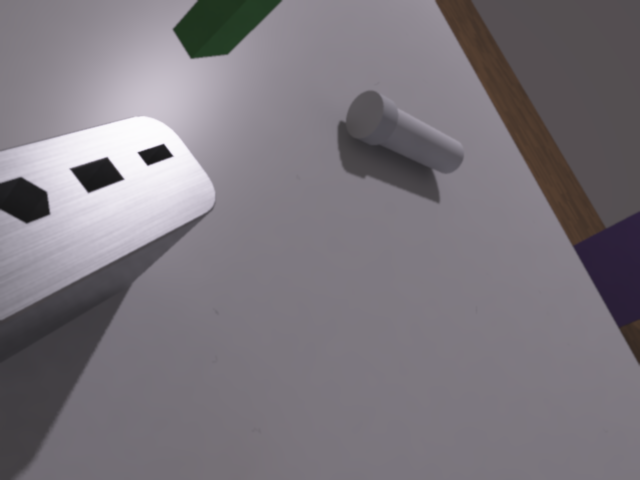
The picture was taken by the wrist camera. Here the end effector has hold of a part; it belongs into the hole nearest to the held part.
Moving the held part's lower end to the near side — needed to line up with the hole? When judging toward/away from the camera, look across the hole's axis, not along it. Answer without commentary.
no
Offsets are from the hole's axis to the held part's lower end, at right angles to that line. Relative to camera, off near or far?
Near
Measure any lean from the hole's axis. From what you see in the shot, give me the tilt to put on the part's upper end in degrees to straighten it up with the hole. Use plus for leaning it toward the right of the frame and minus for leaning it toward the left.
-3.2°
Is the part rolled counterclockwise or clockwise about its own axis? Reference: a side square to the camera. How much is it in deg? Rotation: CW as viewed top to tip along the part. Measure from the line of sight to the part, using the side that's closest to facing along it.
24.2° clockwise
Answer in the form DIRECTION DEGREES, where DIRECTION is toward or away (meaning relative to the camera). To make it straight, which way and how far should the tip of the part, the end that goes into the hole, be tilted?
toward 3.8
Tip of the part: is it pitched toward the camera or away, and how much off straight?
Away, 3.8°
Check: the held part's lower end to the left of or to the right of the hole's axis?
left
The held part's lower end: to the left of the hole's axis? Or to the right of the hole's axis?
left
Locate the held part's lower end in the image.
(201, 42)
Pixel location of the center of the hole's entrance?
(98, 174)
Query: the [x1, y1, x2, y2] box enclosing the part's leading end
[172, 27, 227, 59]
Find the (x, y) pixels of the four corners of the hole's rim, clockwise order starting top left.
(70, 169), (107, 157), (123, 179), (88, 192)
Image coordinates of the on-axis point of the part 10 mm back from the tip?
(233, 7)
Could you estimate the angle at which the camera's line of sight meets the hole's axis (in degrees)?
44.5
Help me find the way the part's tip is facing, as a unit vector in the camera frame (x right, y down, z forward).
[-0.70, 0.41, 0.58]
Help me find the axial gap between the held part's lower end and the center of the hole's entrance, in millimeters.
45
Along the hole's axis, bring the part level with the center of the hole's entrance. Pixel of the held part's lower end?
(92, 175)
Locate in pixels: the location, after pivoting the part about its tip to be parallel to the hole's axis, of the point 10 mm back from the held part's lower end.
(232, 4)
